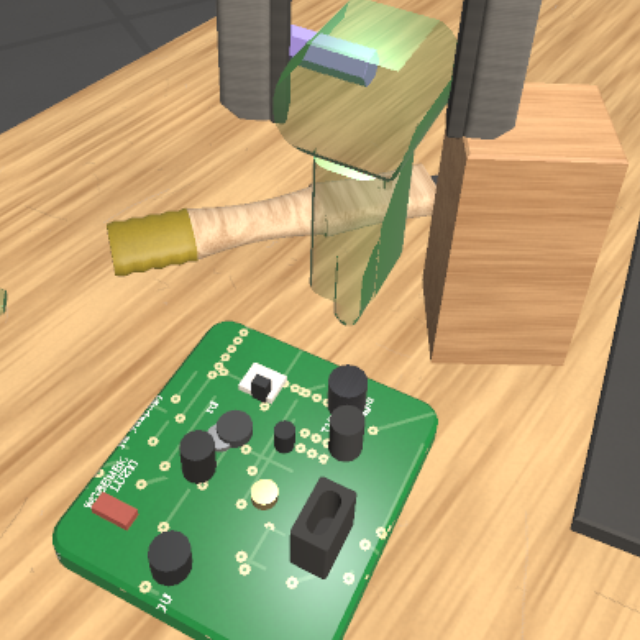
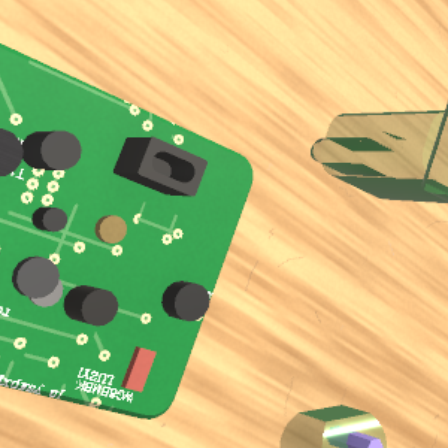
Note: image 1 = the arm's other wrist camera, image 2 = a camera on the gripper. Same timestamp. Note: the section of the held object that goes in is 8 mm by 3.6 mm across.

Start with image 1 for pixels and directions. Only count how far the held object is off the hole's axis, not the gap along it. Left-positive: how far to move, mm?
2 mm
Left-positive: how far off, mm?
-2 mm
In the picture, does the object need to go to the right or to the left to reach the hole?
It needs to go to the left.
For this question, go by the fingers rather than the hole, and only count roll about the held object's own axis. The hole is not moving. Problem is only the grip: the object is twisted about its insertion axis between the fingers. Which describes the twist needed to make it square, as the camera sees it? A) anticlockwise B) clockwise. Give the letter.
A
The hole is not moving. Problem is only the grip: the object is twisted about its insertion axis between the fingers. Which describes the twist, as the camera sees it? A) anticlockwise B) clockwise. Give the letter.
B
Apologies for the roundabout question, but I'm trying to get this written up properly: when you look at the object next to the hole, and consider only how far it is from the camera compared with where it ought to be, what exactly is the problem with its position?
It's too far from the camera
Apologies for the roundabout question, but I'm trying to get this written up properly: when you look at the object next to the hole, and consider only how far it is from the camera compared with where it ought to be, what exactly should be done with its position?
Move it closer to the camera
